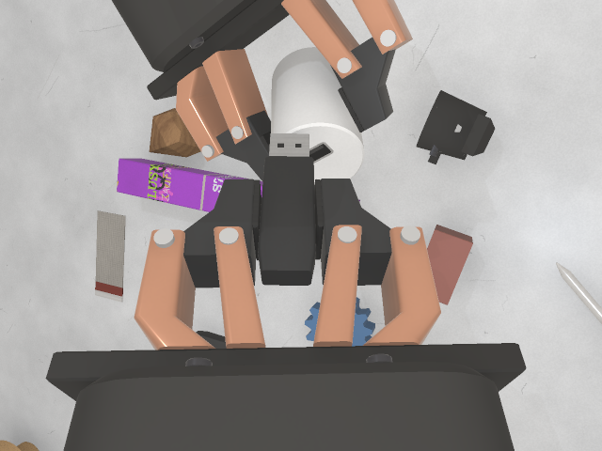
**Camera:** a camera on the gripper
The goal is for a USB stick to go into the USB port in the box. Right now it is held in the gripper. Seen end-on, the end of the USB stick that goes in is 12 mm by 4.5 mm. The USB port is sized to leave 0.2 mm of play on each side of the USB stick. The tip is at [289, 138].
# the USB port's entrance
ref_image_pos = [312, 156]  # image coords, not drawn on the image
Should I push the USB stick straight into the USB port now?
Not yet. Swing the USB stick's tail end 2° away from the camera, pivoting on its tip. Turn it 37° counterclockwise, as seen from its tail end. Shift the USB stick 6.9 mm right and 9.9 mm away from the camera. Then guide it straight in.

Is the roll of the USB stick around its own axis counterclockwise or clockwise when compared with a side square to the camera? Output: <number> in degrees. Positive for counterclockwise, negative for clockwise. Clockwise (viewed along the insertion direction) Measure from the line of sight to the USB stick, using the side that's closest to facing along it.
1
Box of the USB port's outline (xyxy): [292, 143, 331, 168]
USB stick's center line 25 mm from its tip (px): [288, 198]
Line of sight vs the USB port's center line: 45°
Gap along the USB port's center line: 1.8 mm
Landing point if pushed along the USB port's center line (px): [289, 134]
